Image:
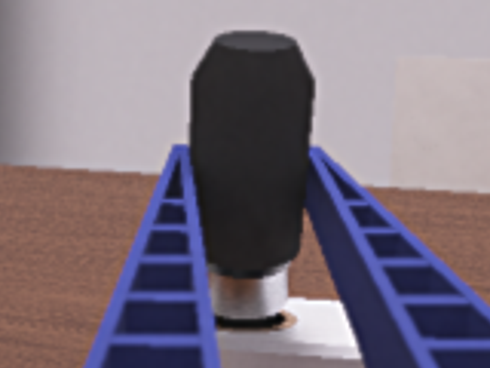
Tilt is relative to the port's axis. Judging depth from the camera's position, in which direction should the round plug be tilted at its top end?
Away from the camera's position
